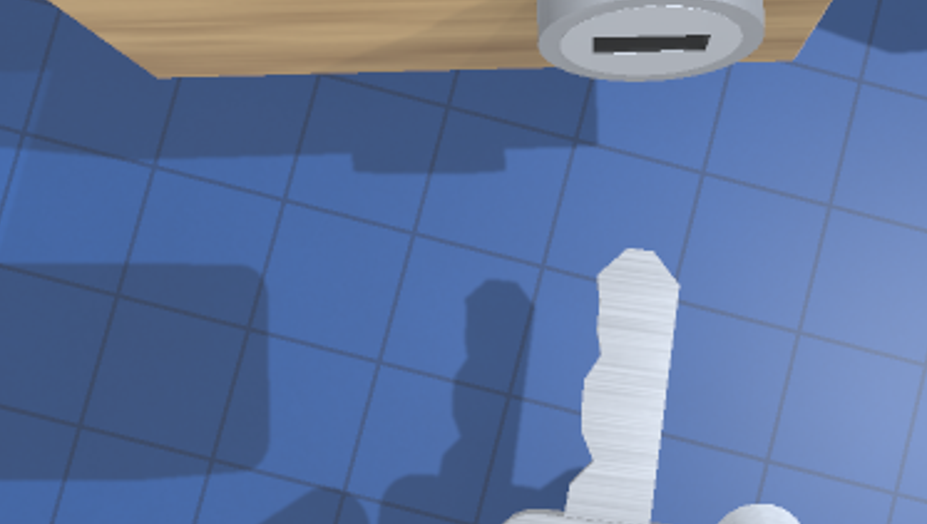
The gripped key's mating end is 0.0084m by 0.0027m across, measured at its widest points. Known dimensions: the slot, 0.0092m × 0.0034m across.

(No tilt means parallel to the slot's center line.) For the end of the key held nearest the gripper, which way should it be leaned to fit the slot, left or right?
right
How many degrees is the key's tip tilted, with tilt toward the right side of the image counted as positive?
9°
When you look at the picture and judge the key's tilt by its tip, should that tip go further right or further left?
The tip should go further left.
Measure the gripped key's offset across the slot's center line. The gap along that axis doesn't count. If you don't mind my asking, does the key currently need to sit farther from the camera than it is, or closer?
closer
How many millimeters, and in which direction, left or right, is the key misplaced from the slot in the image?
1.7 mm, left
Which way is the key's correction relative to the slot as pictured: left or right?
Right
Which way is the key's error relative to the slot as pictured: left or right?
Left
